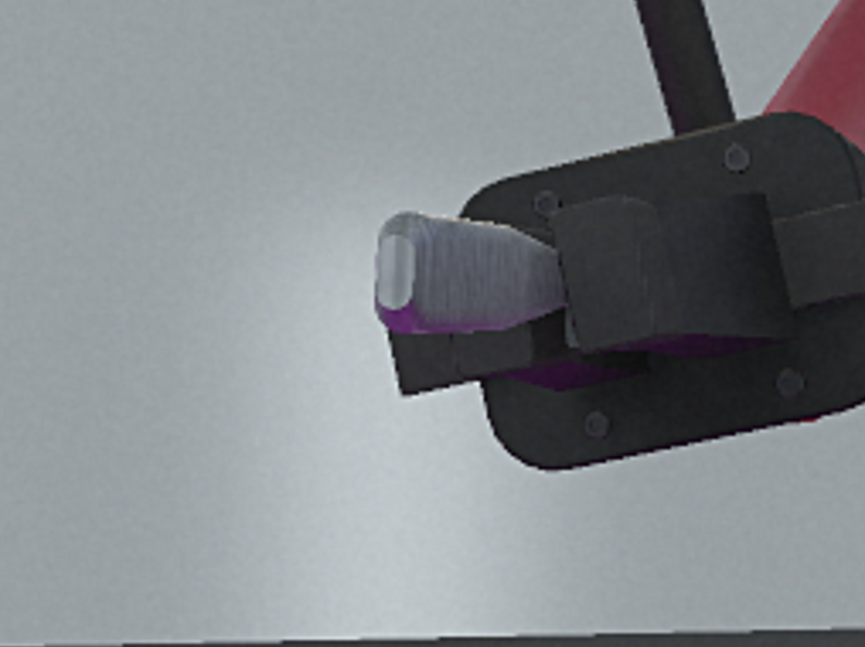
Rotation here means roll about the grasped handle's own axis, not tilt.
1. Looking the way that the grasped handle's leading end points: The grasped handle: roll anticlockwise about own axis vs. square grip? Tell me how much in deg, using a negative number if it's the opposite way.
16.3
